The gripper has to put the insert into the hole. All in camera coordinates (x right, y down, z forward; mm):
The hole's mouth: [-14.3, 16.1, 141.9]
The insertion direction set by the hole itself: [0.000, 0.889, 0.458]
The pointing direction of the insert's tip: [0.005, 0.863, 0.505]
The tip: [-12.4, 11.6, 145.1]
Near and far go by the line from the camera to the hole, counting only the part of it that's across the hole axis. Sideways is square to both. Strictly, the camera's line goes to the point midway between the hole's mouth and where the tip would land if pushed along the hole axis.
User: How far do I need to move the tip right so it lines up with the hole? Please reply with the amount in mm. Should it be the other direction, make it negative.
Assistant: -2.5
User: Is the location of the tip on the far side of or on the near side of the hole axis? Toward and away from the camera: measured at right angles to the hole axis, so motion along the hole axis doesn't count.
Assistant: Far side
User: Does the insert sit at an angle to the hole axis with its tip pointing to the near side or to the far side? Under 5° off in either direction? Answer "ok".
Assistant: ok
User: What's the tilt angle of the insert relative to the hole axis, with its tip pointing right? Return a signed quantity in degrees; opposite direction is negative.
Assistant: 1
